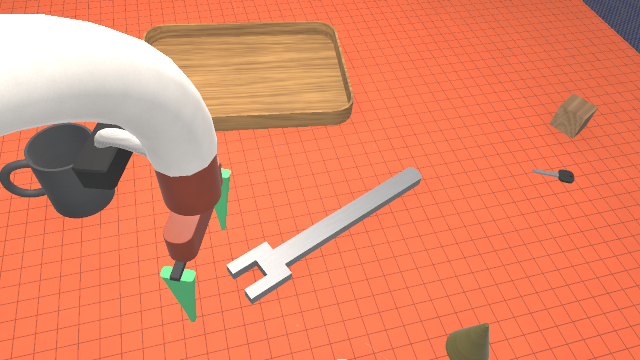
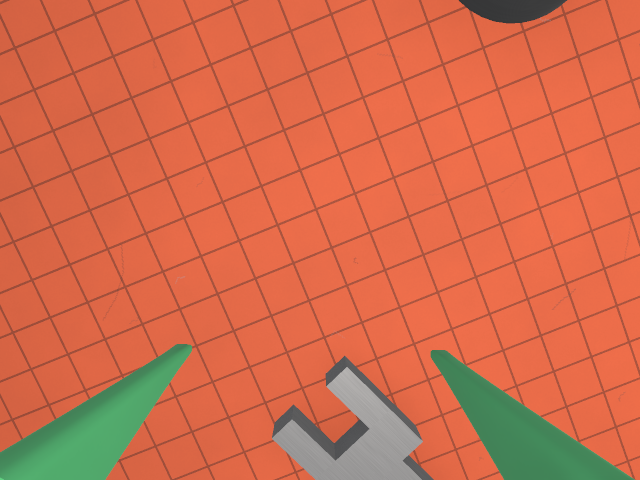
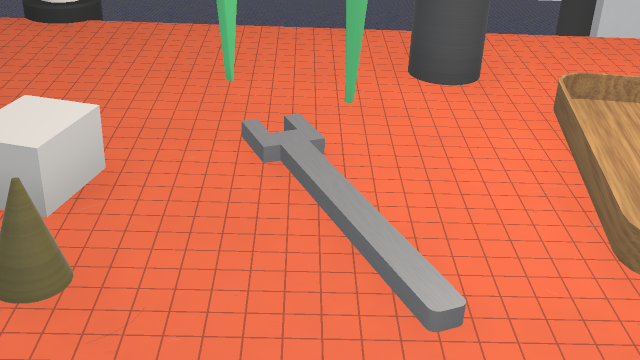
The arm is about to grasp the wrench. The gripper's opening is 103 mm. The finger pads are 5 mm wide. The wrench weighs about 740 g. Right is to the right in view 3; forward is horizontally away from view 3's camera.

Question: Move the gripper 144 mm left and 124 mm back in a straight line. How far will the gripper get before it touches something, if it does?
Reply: About 163 mm
